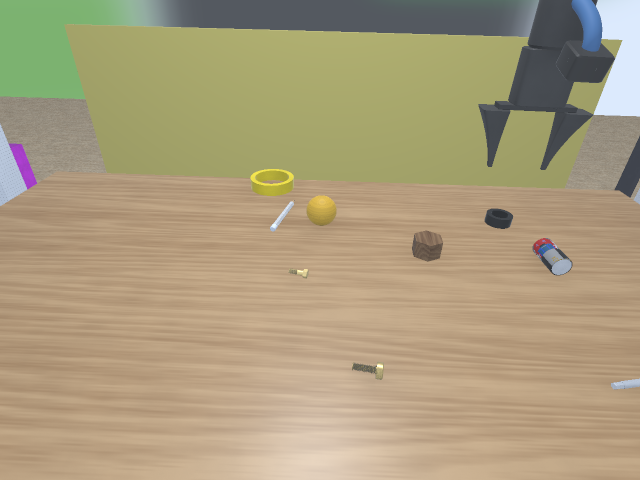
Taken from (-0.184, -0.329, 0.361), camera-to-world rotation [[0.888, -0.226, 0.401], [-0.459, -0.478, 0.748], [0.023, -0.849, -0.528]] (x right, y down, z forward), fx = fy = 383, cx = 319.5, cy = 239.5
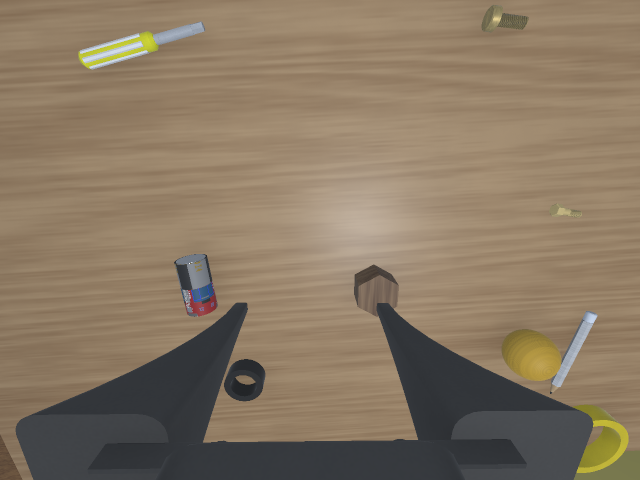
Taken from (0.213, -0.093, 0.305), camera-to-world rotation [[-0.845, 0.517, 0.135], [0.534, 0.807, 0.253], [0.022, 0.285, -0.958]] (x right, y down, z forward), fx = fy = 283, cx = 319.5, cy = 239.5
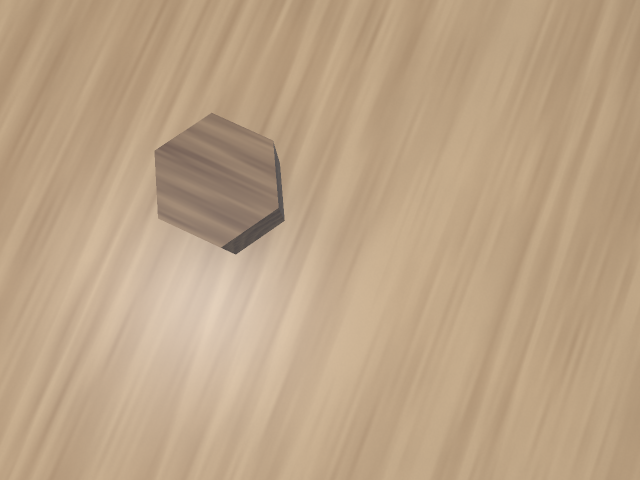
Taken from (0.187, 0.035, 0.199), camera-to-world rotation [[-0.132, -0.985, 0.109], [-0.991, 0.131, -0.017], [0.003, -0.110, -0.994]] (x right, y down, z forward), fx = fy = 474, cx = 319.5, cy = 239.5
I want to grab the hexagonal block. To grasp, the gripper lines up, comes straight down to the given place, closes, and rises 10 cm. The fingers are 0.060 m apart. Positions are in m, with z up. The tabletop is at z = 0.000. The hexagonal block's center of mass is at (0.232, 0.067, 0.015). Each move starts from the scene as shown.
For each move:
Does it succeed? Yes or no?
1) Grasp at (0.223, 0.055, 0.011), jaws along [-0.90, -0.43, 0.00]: No
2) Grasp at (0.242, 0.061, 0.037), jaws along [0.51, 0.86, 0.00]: No
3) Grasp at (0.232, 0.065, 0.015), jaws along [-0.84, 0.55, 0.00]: Yes
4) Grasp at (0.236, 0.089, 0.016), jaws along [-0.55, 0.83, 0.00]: No
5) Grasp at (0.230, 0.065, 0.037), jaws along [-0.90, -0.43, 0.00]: No
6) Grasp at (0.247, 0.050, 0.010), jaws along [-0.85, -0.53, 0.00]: No
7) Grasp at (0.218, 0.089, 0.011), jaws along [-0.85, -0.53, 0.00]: No
